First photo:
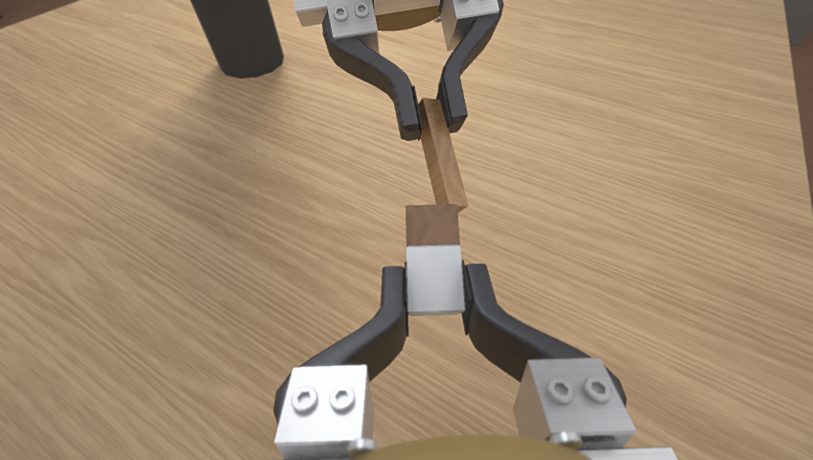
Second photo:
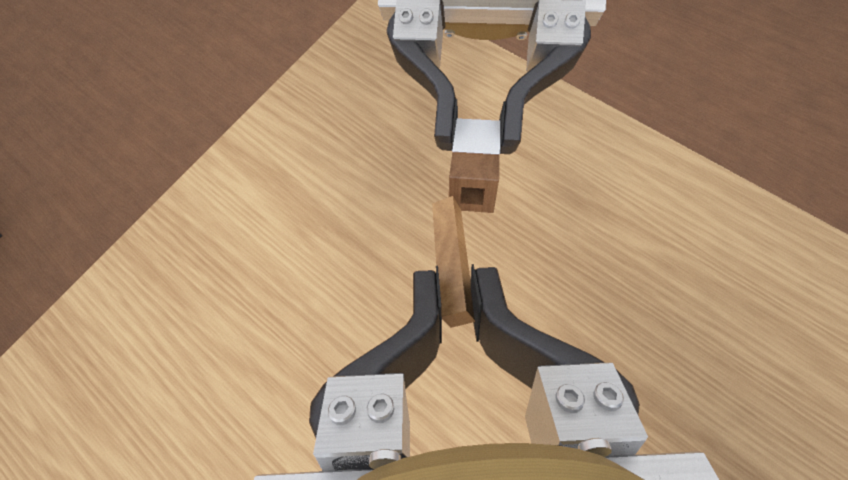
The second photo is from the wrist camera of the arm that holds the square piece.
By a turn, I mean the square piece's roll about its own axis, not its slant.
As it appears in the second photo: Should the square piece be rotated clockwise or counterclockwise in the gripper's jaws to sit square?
Clockwise
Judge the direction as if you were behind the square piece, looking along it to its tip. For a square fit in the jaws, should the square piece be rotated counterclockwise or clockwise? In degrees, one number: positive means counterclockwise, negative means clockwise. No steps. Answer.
-24
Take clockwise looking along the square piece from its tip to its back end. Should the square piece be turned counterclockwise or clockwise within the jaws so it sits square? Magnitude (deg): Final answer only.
24° counterclockwise
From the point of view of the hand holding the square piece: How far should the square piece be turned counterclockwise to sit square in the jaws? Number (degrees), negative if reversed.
-24
